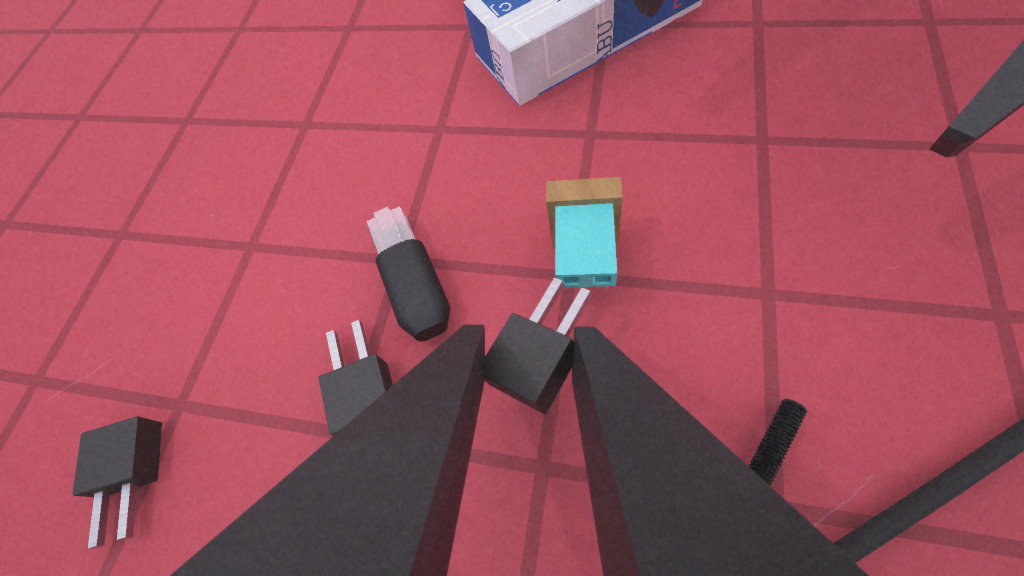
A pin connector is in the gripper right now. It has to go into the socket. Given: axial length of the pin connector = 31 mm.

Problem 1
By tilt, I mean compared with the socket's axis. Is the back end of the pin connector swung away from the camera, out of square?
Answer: Yes

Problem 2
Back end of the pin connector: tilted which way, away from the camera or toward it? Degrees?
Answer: Away from the camera, 1.9°

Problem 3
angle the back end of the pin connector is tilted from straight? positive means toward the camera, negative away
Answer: -1.9°

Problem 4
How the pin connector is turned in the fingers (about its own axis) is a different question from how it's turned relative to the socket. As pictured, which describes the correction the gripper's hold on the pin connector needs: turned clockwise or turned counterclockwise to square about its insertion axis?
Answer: It needs to be turned clockwise.

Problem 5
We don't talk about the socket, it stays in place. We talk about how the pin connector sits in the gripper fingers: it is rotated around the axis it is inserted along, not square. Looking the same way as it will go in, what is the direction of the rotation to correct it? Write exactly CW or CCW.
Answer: CW

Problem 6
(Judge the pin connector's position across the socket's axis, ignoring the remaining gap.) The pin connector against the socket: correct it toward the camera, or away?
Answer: away

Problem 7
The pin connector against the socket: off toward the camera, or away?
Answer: toward the camera

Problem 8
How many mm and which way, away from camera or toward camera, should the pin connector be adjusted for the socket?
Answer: 2 mm away from the camera.

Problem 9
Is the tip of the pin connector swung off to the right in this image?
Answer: Yes.

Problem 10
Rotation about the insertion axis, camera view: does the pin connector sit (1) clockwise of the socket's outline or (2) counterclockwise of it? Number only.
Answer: 2

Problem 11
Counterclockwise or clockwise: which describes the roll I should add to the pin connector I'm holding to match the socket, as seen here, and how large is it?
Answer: Clockwise, 11.9°.

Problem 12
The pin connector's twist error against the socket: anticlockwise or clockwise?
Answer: The twist error is anticlockwise.

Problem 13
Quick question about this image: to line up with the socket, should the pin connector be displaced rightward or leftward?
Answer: It should be displaced rightward.

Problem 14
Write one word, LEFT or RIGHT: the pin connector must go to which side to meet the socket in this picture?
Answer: RIGHT
